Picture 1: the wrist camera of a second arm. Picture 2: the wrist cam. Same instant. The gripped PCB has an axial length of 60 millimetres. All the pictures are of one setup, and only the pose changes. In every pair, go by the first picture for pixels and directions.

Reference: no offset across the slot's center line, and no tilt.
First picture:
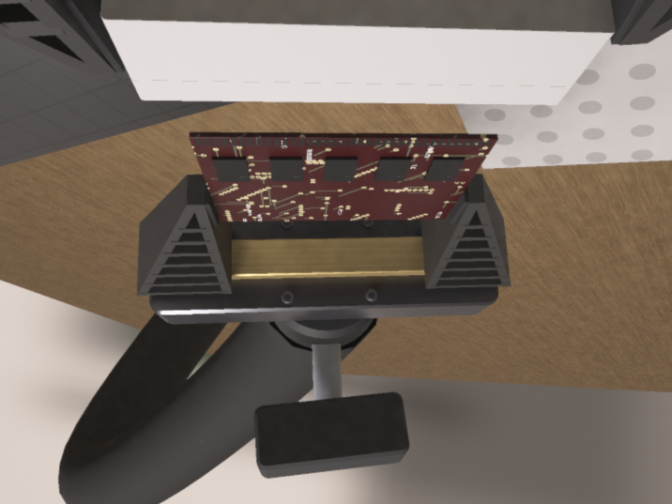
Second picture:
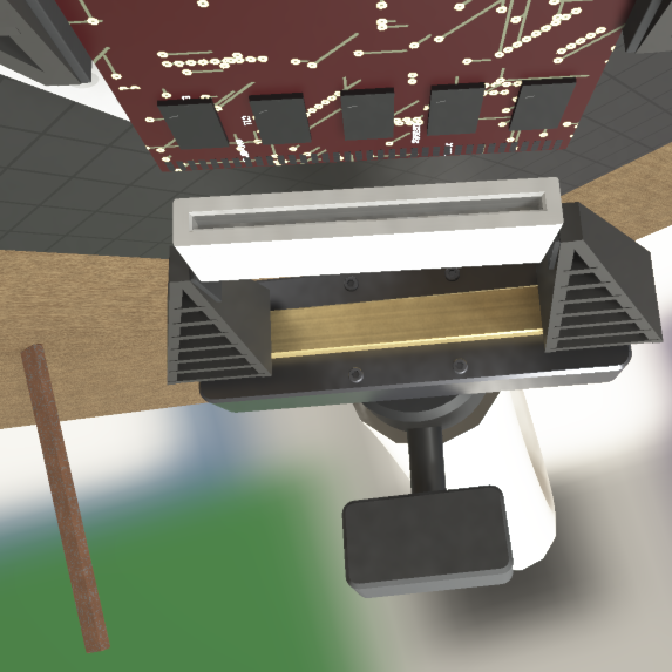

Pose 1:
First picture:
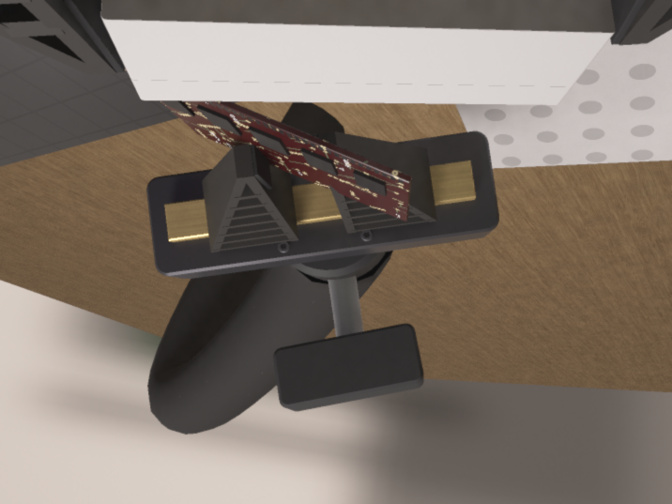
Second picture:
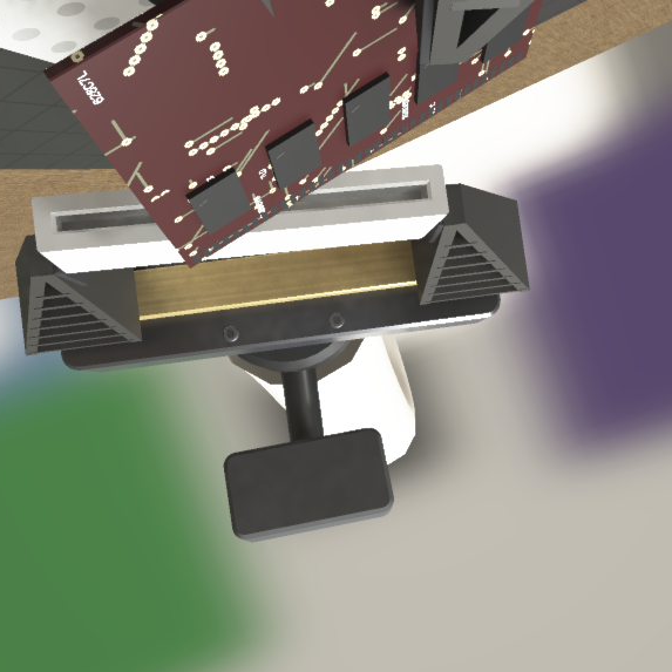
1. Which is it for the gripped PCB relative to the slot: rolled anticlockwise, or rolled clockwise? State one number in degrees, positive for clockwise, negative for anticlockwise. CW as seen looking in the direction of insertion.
-26
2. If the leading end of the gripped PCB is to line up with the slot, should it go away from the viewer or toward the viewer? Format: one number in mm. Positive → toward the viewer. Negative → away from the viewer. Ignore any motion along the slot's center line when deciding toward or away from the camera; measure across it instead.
+1.3
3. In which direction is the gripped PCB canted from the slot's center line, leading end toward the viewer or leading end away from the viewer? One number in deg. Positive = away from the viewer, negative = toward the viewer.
-11
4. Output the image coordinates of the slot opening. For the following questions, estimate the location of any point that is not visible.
[357, 77]
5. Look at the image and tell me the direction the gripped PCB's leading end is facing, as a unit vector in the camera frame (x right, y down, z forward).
[-0.04, -0.05, -1.00]
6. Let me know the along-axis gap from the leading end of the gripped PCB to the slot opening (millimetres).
20.7 mm

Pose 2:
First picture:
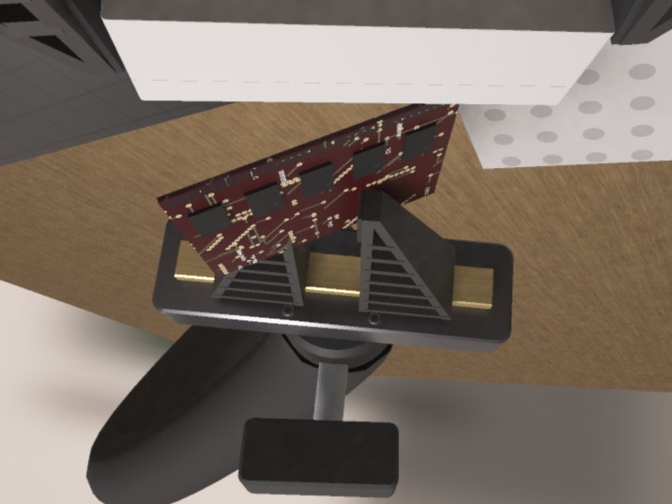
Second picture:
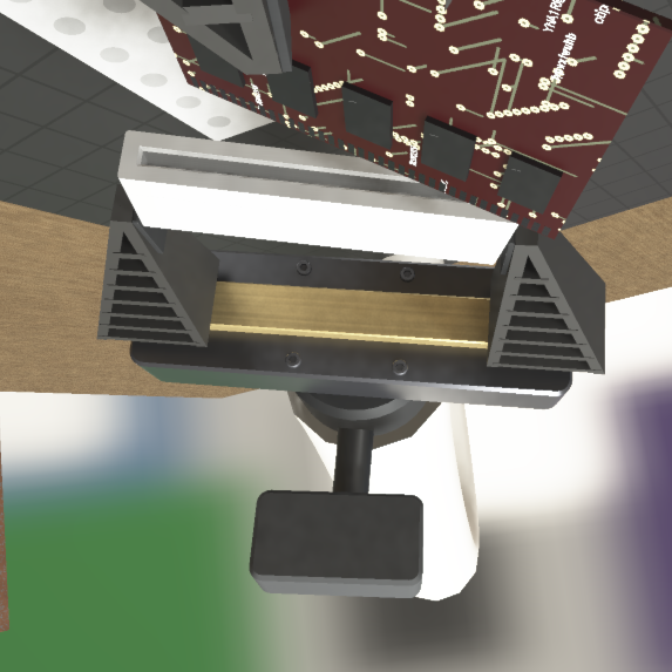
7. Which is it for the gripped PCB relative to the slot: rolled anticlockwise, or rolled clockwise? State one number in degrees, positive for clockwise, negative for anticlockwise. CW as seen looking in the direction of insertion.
+20
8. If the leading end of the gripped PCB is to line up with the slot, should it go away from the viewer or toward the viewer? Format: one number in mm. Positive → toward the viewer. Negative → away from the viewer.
-5.7
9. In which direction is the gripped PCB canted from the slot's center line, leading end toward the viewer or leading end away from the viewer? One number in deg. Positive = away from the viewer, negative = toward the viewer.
+1
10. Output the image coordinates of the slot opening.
[357, 77]
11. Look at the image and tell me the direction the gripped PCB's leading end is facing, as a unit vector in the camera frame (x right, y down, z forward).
[0.02, -0.26, -0.96]
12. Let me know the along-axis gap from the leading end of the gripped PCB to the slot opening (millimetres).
19.4 mm

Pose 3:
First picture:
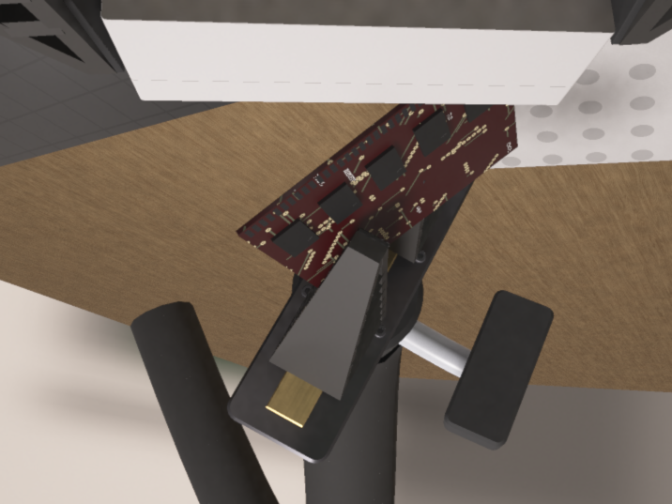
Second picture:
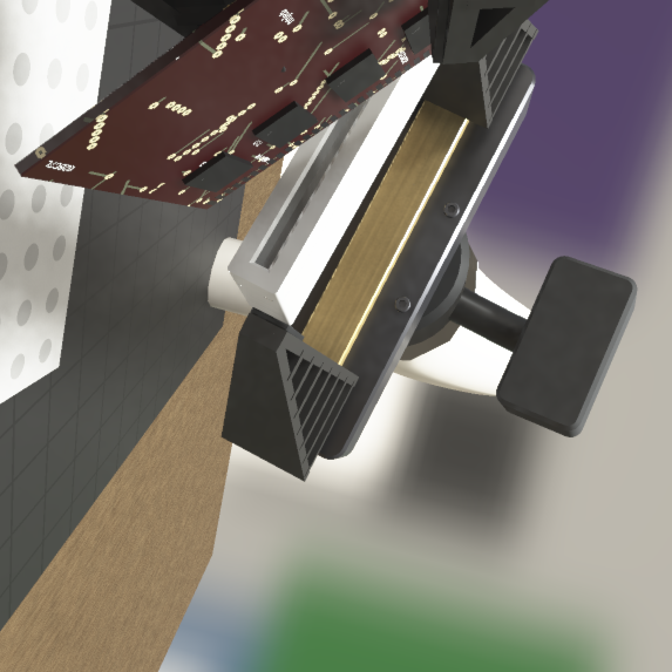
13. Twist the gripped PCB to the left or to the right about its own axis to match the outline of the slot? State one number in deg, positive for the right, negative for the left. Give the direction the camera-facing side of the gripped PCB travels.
-32
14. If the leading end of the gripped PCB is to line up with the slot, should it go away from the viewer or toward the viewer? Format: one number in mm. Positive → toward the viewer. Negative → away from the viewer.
-4.1
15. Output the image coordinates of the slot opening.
[357, 77]
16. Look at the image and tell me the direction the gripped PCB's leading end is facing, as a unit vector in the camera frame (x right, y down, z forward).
[-0.25, -0.23, -0.94]
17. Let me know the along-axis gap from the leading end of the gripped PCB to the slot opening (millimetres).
13.1 mm
